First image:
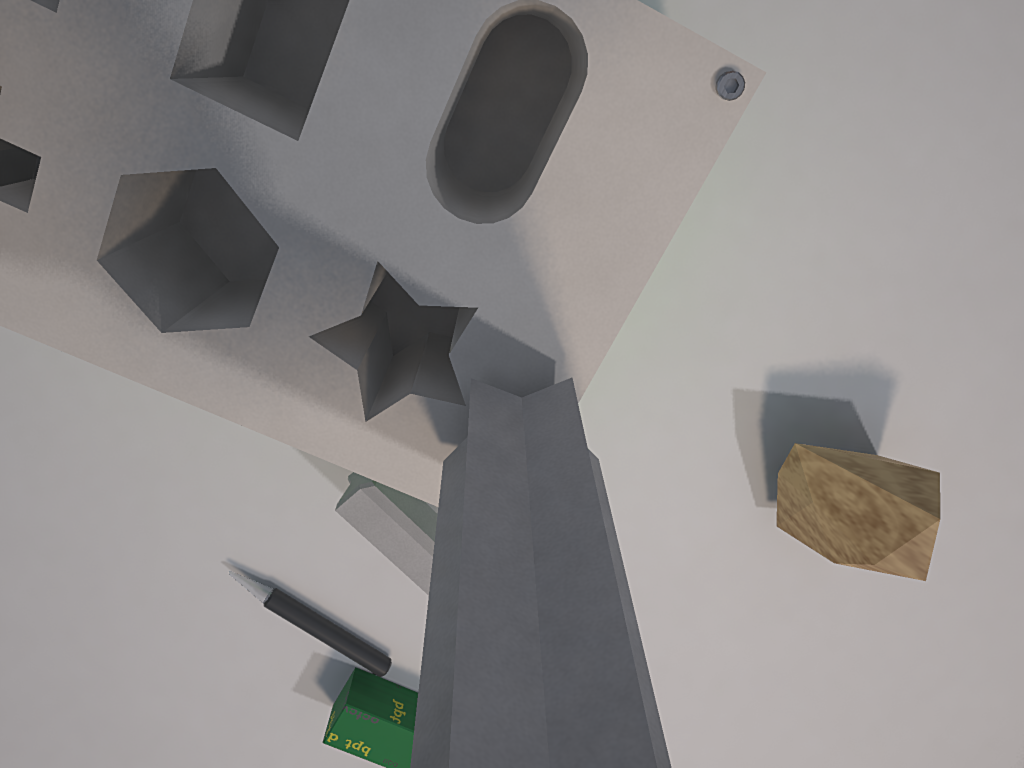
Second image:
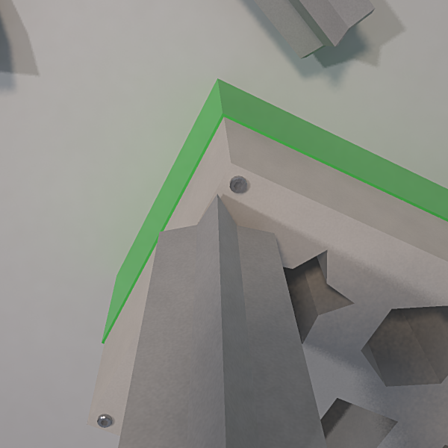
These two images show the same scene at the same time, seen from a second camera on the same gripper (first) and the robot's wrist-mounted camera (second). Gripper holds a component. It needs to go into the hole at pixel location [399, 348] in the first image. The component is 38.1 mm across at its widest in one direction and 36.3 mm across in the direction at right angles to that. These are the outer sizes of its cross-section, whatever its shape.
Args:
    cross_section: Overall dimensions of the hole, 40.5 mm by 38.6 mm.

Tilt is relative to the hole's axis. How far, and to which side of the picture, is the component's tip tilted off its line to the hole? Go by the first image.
2° to the left
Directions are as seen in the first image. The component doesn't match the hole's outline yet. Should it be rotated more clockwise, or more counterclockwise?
It should be rotated more clockwise.
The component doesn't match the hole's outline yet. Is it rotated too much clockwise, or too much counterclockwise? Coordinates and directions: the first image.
It's rotated too much counterclockwise.
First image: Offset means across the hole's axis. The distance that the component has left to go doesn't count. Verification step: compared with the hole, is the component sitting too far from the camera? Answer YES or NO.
YES
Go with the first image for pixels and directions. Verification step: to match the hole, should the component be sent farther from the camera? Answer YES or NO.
NO
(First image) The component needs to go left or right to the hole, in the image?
Left
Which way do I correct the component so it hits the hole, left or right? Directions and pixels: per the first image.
left
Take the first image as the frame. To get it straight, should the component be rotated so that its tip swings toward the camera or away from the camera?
Away from the camera
